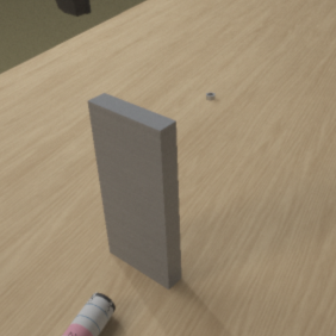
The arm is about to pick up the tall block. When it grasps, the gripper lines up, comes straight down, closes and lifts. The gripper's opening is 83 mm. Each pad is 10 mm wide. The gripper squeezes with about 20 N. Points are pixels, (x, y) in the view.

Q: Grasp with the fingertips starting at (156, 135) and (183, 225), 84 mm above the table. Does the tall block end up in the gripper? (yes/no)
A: no
